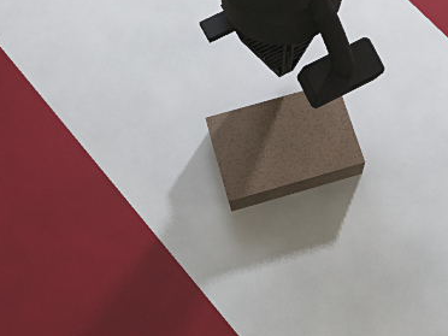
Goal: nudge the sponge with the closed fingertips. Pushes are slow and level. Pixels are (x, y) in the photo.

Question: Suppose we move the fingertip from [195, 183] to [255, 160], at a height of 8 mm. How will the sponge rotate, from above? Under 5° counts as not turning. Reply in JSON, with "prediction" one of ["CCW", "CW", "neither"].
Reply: {"prediction": "neither"}
